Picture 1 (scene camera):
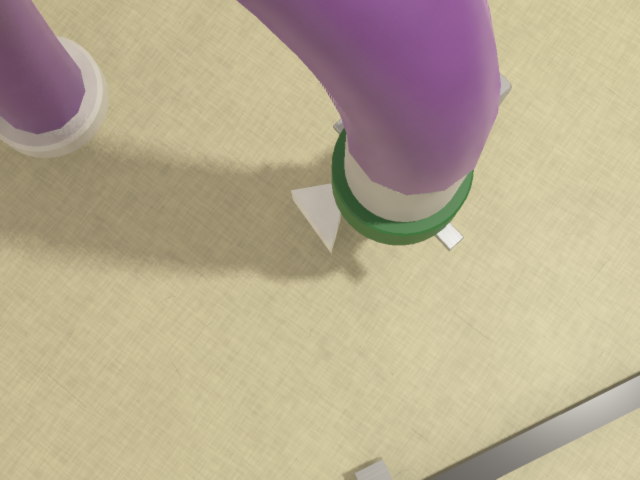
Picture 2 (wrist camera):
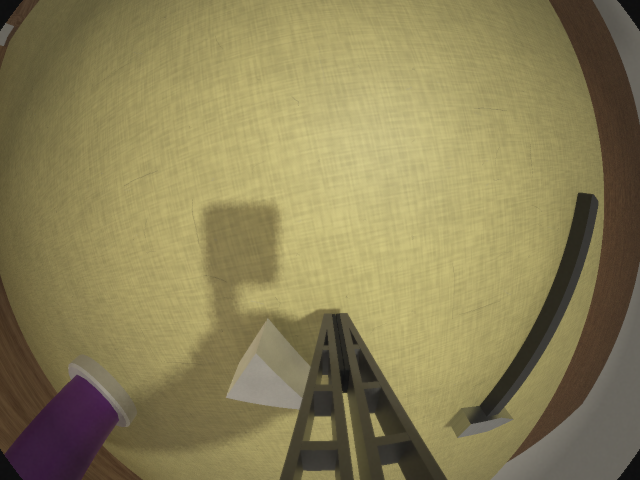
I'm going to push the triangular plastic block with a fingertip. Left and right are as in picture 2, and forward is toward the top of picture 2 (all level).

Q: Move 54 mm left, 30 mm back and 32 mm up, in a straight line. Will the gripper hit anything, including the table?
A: Yes

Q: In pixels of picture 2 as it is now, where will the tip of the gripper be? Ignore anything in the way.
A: (223, 404)

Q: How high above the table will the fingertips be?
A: 41 mm

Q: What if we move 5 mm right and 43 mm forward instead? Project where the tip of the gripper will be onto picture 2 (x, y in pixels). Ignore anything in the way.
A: (348, 239)

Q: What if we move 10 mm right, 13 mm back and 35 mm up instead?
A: (364, 391)

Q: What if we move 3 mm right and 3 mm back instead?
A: (340, 330)
